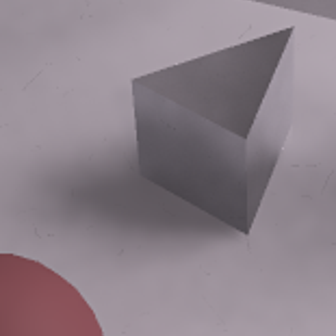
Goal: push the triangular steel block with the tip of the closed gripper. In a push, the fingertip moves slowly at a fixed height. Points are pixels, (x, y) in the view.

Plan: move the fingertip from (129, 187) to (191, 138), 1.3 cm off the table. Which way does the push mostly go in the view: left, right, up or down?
right

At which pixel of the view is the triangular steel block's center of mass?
(226, 129)

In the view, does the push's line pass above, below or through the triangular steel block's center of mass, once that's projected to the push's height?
Above it

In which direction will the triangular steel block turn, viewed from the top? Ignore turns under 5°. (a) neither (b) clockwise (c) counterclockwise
b
